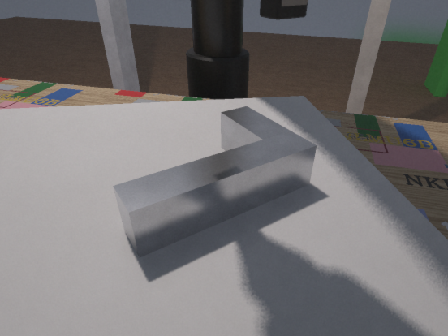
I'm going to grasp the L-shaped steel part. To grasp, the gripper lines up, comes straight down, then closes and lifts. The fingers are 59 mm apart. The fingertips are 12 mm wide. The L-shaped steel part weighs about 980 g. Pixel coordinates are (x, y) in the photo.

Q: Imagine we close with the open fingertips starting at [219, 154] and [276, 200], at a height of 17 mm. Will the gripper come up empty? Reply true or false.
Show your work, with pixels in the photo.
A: Way in: clear.
The fingers overlap it by 14 mm from their tips.
Width at the pads: 23 mm
Once gripped, the pads press on it head-on.
Weight: about 980 g
Center of mass: [235, 169], 12 mm horizontally from the middle of where it's gripped
The pads can hold that.
Answer: false
